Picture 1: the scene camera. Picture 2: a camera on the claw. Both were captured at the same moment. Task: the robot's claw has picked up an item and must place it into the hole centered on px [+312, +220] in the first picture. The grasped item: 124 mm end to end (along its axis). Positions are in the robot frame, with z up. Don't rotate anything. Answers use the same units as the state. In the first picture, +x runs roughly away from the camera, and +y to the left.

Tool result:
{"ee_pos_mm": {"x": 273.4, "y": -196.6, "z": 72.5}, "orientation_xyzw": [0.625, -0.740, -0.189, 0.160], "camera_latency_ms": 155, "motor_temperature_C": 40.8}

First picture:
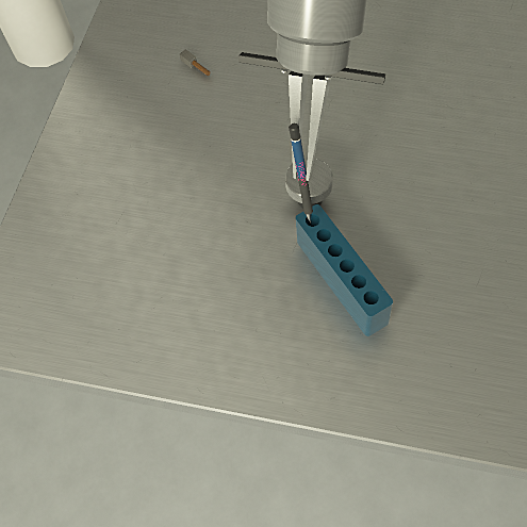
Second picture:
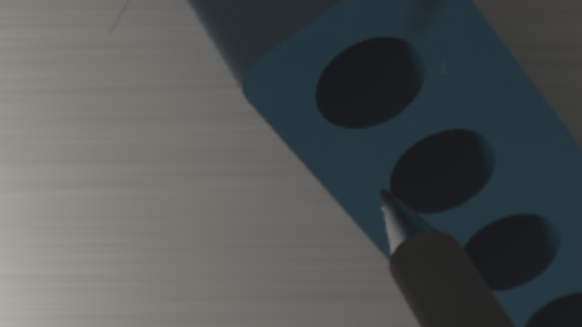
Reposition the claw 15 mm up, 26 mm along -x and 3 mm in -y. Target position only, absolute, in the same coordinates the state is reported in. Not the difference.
{"x": 247.4, "y": -199.6, "z": 87.5}
